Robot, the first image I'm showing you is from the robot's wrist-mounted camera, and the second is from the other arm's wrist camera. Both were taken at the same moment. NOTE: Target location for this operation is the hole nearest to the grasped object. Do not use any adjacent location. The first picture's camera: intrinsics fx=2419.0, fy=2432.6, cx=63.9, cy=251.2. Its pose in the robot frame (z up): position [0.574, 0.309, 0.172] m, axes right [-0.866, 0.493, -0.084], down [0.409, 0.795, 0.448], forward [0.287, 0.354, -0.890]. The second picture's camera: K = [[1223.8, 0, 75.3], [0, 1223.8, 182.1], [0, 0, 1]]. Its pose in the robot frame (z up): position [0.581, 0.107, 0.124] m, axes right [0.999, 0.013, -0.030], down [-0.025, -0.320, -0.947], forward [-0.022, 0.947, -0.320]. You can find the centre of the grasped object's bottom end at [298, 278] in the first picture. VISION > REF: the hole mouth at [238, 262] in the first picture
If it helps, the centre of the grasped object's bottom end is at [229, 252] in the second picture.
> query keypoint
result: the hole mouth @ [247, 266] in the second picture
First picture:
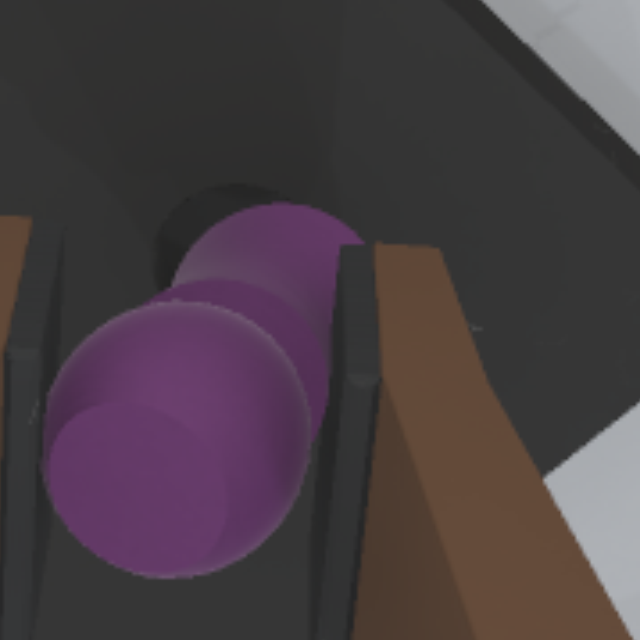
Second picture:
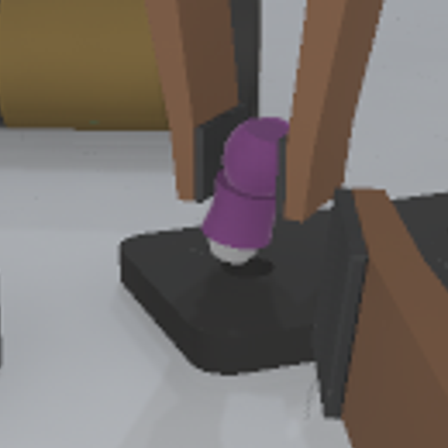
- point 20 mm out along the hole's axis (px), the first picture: [232, 396]
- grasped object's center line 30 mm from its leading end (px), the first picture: [156, 462]
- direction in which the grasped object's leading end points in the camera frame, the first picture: [0.38, -0.38, 0.84]
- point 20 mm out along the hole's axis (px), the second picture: [248, 188]
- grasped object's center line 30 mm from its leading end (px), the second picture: [264, 144]
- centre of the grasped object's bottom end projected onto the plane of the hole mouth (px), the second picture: [229, 264]
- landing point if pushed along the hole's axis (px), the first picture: [298, 258]

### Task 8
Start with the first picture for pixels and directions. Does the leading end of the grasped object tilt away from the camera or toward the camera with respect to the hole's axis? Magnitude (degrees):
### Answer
away, 3 deg

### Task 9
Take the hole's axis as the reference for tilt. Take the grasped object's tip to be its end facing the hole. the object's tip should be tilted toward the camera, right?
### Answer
yes

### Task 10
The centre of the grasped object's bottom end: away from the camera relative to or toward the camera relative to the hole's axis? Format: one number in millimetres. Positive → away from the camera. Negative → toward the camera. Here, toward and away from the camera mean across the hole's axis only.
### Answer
0

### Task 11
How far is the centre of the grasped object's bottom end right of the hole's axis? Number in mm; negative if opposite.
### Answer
4

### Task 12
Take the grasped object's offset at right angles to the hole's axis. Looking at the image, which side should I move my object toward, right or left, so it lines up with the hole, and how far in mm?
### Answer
Left, 4 mm

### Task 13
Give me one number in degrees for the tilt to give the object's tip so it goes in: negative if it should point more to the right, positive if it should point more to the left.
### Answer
+17°

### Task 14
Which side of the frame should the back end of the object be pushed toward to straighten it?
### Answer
Right
